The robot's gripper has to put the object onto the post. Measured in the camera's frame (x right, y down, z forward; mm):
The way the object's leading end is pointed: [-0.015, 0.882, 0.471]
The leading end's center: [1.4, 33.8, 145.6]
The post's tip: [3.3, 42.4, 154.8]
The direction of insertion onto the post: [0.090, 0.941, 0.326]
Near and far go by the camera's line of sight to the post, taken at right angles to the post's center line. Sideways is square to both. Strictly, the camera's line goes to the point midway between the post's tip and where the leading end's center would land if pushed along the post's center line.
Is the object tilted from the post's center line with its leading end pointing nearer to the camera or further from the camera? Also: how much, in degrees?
9° further
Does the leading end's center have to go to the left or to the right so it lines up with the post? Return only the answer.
Right
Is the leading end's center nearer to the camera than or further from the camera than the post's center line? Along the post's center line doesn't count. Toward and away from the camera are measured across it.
Nearer
